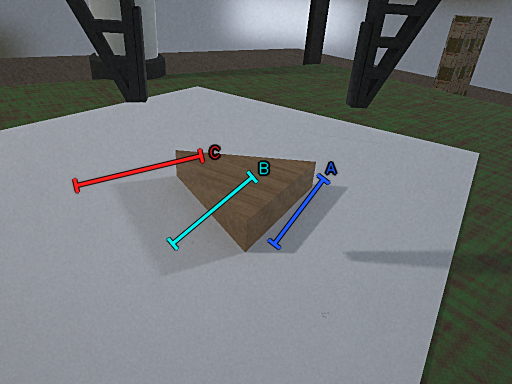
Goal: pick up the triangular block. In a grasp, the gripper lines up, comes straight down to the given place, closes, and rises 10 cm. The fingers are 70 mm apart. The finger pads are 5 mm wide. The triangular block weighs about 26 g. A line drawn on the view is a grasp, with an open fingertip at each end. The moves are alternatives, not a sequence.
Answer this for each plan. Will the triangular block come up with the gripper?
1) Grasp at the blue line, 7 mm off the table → No.
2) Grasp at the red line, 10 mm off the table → No.
